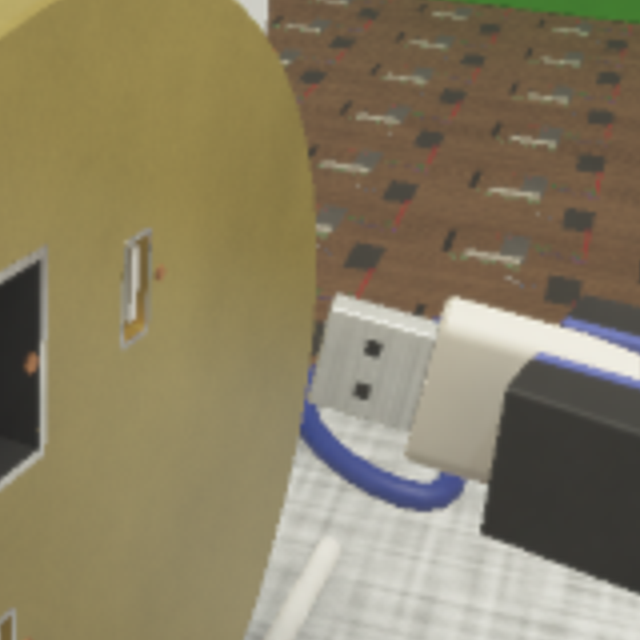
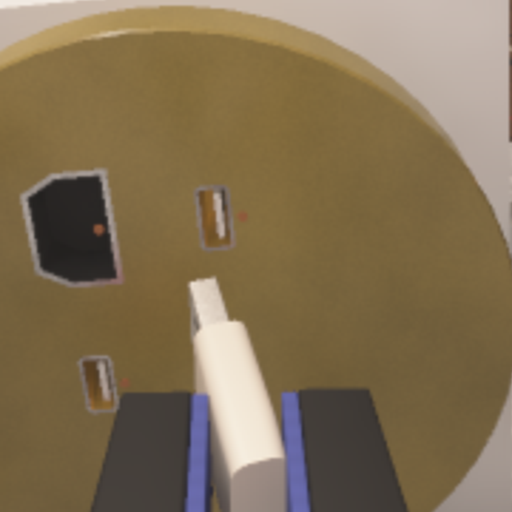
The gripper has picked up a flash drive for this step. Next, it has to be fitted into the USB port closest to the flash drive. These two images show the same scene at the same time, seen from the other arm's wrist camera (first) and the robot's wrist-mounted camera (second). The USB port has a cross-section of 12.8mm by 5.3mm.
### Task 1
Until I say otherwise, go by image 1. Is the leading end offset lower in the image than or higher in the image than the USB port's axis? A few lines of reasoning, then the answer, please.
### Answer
Leading end at (321, 347), USB port at (136, 288)
Gap along the axis ≈ 24.8 mm
Pushed straight in, it lands at (130, 294)
Its miss has a component of 8.0 px down in the image
Scale that way ≈ 8.41 px/mm
Offset = 8.0 / 8.41 = 1.0 mm
=> Lower
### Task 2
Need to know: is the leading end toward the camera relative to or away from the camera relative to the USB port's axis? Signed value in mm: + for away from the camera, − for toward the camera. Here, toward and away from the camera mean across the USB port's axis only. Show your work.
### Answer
Image 1: leading end at (321, 347), USB port at (136, 288)
Image 2: leading end at (203, 307), USB port at (214, 218)
Let g be the gap along the axis, d the offset away from image 1's camera, and s the offset downward in image 1
s ≈ 1.0 mm
In image 1 it looks 21.8 mm out along the axis: 0.9 g + 0.44 d = 21.8
In image 2 it looks -1.4 mm across the axis (right is positive): 0.94 d - 0.35 s = -1.4
Solving: g = 24.8 mm, d = -1.1 mm
=> -1.1
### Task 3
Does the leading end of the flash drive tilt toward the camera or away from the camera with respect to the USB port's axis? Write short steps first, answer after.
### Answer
If it were straight, the flash drive would be seen about 71° from end-on
It's seen about 87° from end-on
Its back end leans 87 - 71 = 16° away from the camera, so its leading end points toward the camera
=> Toward
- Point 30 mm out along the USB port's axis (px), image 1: (369, 352)
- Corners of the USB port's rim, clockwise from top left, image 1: (127, 246), (149, 232), (145, 328), (123, 344)
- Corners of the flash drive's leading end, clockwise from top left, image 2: (188, 281), (215, 276), (217, 331), (190, 337)
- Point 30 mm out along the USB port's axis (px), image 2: (211, 327)
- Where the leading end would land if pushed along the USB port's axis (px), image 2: (207, 220)
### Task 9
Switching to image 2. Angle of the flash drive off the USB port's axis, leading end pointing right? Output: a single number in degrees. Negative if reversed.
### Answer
-14
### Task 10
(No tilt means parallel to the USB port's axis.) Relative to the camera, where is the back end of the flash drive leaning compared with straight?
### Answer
Away from the camera
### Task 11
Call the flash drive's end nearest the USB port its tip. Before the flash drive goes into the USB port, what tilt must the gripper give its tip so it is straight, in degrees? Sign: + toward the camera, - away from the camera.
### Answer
-6°
